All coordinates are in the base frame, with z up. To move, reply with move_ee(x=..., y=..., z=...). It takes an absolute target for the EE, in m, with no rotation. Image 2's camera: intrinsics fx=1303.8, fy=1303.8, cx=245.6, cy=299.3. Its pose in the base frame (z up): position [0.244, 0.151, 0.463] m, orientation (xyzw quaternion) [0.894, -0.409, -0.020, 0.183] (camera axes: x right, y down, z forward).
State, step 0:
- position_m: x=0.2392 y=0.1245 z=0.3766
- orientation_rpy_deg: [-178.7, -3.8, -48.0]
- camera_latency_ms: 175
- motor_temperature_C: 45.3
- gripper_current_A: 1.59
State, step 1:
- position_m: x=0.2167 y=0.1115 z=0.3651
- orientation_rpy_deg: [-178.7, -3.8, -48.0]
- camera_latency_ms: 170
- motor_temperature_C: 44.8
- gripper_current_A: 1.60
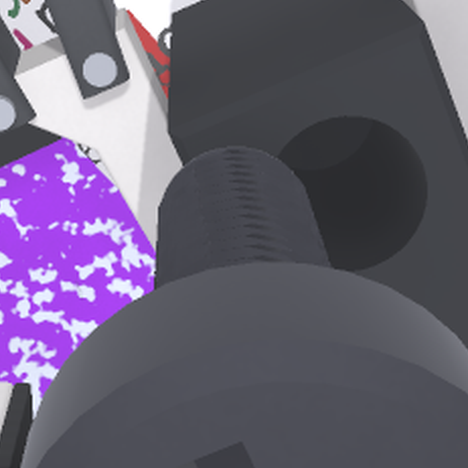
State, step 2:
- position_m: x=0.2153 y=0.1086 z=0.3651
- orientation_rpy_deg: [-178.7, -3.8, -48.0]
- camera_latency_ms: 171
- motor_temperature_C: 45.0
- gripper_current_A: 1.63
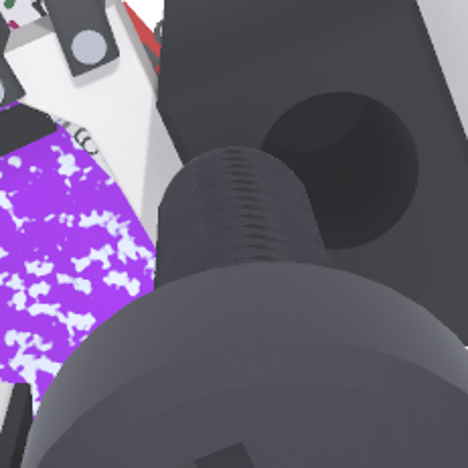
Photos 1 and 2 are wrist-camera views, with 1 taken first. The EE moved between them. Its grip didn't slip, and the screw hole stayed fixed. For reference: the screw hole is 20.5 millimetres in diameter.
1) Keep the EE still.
move_ee(x=0.2153, y=0.1086, z=0.3651)
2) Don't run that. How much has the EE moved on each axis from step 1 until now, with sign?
x=-0.0014 y=-0.0029 z=0.0000
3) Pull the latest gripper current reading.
1.63 A
